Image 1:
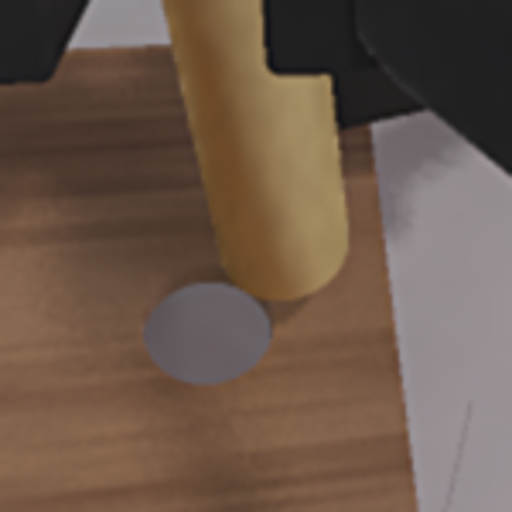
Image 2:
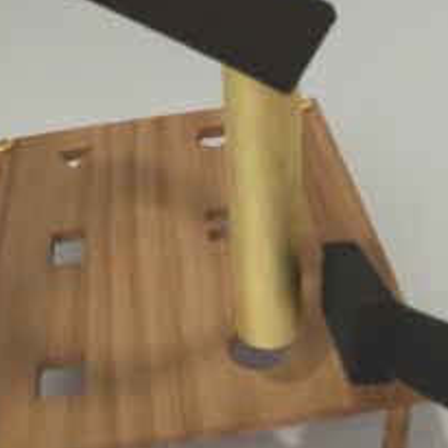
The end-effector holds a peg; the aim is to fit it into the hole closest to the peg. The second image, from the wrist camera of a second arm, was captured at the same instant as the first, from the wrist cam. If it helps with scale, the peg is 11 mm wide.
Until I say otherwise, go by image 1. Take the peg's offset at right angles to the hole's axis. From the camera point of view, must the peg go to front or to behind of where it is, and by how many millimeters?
To front, 2.7 mm

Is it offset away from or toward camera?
Away

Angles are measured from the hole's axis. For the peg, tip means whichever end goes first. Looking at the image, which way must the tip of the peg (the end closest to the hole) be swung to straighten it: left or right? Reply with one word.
left

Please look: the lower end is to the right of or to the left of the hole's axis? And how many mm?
5.6 mm right

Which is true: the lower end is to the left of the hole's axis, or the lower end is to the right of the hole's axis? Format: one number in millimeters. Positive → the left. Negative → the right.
-5.6
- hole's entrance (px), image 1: (209, 323)
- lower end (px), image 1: (284, 243)
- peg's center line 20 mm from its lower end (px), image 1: (262, 117)
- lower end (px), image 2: (269, 328)
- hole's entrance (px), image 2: (258, 346)
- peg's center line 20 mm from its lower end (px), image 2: (266, 224)
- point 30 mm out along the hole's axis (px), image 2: (248, 217)
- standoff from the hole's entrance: 10.7 mm
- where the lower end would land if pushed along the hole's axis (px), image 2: (272, 369)
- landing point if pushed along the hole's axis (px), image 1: (276, 299)

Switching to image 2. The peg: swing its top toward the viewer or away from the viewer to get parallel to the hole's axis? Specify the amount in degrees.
9° toward

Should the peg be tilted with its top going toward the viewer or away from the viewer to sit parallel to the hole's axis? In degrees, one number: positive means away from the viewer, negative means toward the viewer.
-9

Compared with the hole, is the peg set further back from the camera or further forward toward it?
Further forward

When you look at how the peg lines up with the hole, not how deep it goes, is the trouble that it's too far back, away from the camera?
No
